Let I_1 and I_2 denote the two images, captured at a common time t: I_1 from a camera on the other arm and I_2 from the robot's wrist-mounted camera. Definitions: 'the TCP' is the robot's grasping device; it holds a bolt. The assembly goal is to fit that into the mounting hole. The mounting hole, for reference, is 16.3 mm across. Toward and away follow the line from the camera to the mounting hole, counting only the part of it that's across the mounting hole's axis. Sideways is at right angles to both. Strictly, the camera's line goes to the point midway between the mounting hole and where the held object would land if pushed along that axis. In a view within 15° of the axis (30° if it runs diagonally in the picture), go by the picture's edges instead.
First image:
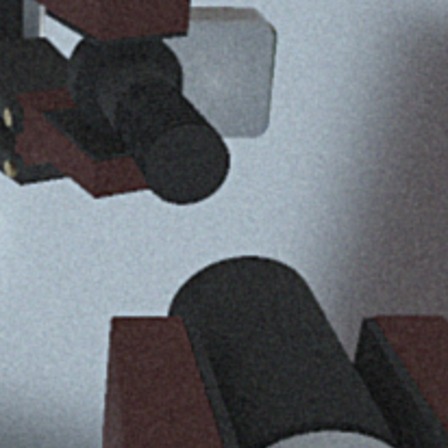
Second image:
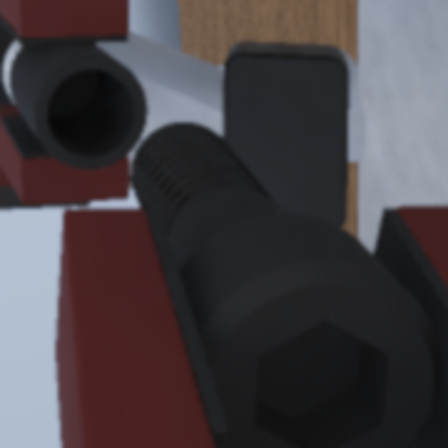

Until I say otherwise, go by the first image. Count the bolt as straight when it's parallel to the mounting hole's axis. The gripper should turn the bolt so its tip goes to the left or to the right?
So the tip goes to the left.
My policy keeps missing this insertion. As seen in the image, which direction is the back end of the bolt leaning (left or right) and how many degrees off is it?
Left, 6.4 degrees
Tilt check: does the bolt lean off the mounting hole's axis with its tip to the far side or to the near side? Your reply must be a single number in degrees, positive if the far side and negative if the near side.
-1.7
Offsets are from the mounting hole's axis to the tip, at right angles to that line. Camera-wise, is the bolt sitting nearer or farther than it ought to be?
nearer
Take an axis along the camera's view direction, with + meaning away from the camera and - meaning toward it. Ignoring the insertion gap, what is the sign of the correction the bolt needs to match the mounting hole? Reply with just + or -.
+
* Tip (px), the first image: (189, 167)
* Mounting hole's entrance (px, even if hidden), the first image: (239, 315)
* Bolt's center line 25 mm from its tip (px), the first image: (151, 116)
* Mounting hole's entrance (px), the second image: (91, 113)
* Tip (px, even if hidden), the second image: (181, 169)
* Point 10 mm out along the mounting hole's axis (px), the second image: (104, 127)
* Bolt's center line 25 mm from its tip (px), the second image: (229, 245)
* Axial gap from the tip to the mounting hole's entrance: 33.3 mm
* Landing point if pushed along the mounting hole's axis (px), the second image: (123, 116)
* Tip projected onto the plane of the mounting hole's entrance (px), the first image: (239, 280)
